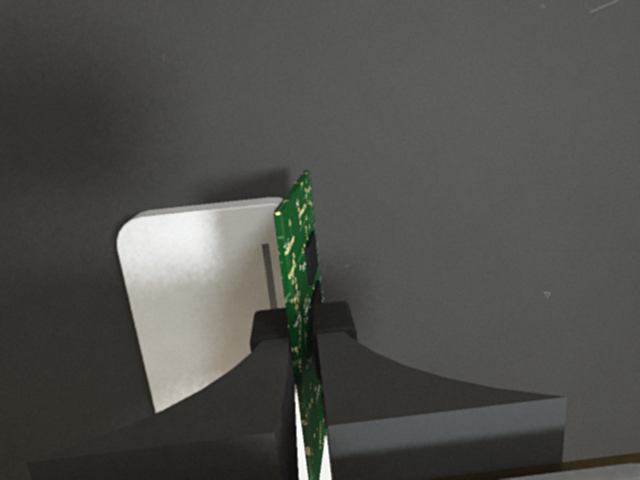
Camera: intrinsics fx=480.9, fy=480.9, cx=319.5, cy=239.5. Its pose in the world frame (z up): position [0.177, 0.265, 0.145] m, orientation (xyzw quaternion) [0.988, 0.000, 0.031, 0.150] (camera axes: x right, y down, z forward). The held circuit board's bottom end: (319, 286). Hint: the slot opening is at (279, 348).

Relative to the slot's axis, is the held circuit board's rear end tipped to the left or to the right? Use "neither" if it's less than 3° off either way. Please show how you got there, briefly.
Leading end at (319, 286)
30 mm back along its center line: (305, 338)
If it were straight, that would be at (327, 335)
The difference has a component of 21.2 px to the left
At about 4.24 px/mm, that's 21.2 / 4.24 = 5.0 mm
Its rear end leans asin(5.0 / 30) = 10° that way, so its leading end points to the right
Answer: left
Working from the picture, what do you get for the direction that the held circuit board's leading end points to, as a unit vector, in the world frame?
[0.17, 0.03, -0.99]
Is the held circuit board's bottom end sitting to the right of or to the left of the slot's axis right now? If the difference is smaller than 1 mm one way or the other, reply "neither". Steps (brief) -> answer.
Leading end at (319, 286), slot at (279, 348)
Gap along the axis ≈ 4.5 mm
Pushed straight in, it lands at (318, 280)
Its miss has a component of 42.0 px to the right
Scale that way ≈ 3.23 px/mm
Offset = 42.0 / 3.23 = 13.0 mm
Answer: right
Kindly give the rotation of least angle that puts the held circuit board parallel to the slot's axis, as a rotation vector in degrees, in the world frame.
[-2, 10, 0]
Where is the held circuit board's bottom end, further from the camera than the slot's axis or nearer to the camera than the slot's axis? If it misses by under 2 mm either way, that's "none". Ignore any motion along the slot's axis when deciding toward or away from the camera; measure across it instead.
nearer
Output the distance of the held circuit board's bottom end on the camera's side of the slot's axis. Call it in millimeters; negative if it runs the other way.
22.4
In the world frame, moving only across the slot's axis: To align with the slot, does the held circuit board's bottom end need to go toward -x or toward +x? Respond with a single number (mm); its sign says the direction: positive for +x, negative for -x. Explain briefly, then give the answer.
Move to the right ≈ -13.0 mm, along [1.00, 0.04, 0.00]
Move further from the camera ≈ 22.4 mm, along [0.04, -1.00, 0.00]
x: -13.0 × 1.0 + 22.4 × 0.04 = -12.1 mm
Answer: -12.1
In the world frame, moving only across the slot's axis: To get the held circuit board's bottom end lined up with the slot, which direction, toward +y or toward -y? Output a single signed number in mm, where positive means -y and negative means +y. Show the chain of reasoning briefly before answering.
Move to the right ≈ -13.0 mm, along [1.00, 0.04, 0.00]
Move further from the camera ≈ 22.4 mm, along [0.04, -1.00, 0.00]
y: -13.0 × 0.04 + 22.4 × -1.0 = -22.9 mm
Answer: 22.9
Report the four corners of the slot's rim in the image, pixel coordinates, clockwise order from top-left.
(261, 246), (269, 246), (294, 436), (288, 437)
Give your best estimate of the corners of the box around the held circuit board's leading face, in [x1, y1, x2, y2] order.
[305, 174, 332, 382]
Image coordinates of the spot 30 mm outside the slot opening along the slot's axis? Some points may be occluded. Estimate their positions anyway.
(277, 407)
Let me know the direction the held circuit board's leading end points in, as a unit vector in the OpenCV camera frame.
[0.11, -0.32, 0.94]
